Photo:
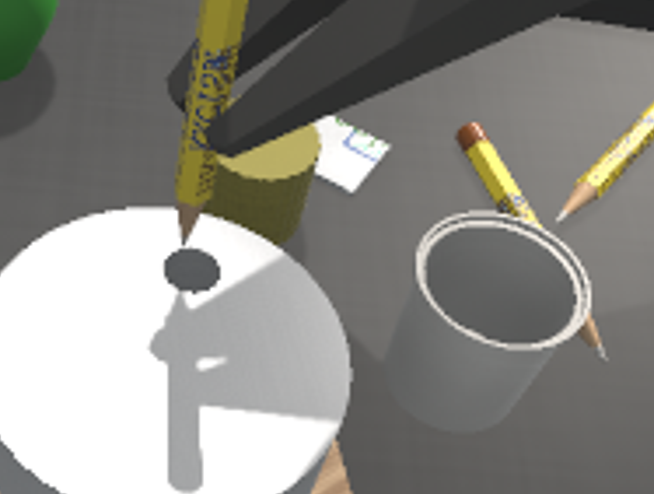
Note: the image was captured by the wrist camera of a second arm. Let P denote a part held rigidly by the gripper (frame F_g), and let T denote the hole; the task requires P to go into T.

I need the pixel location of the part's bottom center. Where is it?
(183,245)

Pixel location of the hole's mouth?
(191,270)

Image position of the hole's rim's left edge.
(163,265)

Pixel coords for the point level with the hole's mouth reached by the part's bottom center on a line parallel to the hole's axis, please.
(179,272)

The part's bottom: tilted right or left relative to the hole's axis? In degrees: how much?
0°

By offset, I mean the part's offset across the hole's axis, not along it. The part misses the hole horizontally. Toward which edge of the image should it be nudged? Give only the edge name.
right

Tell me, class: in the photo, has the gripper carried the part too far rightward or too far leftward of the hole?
It has carried it too far leftward.

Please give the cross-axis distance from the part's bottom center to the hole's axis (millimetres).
3 mm
